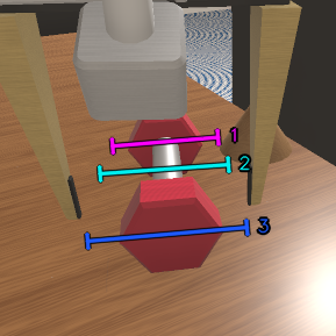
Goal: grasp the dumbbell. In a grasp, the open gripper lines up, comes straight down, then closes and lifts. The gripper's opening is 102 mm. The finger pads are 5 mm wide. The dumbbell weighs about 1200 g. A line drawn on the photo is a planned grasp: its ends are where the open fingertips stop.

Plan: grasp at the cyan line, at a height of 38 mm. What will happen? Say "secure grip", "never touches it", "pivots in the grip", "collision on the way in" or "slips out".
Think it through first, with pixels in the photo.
Open fingertips: (100, 173) and (228, 164)
Way in: clear.
The fingers overlap it by 4 mm from their tips.
They meet a corner or a slope.
That's too steep for friction to hold.
Answer: slips out
